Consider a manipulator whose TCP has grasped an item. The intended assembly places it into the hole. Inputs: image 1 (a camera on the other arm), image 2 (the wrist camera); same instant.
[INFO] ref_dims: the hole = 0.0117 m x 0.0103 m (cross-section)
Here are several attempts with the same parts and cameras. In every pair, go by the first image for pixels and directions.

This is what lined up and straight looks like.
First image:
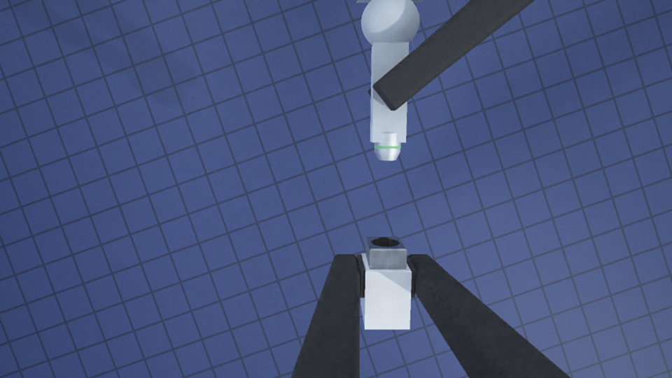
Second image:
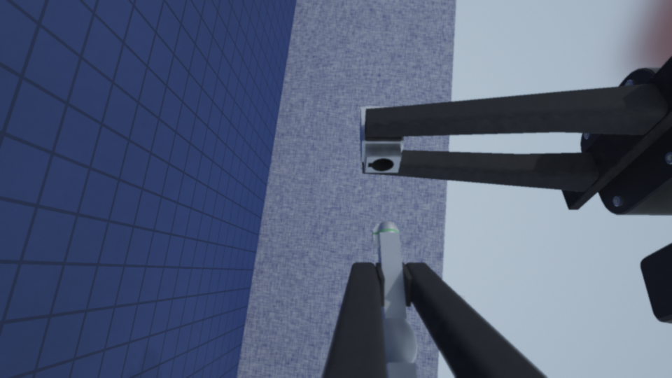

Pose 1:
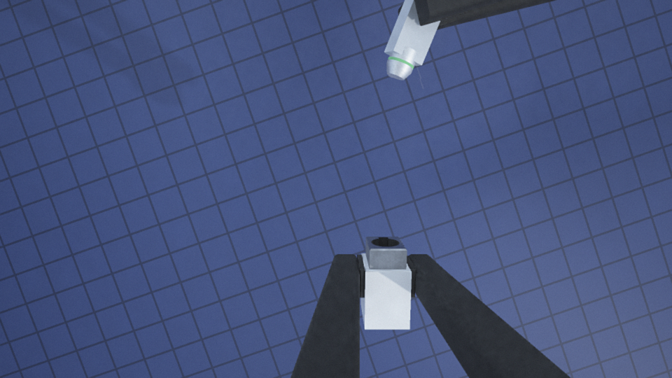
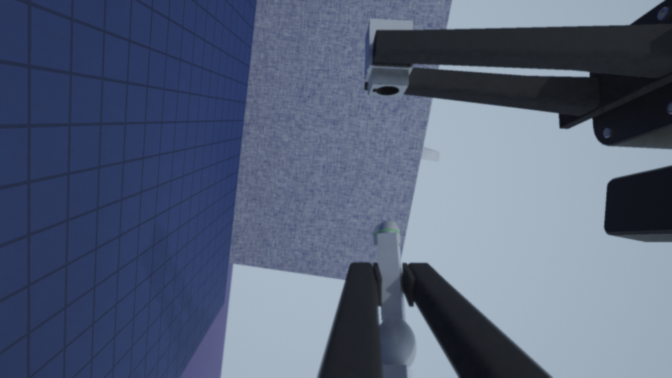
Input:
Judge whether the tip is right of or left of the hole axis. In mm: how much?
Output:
2.1 mm right
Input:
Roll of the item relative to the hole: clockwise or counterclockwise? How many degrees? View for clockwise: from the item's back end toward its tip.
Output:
18° counterclockwise
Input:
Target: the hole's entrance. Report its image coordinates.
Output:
(385,242)
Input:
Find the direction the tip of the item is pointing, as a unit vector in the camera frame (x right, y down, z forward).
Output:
[-0.37, 0.92, 0.14]
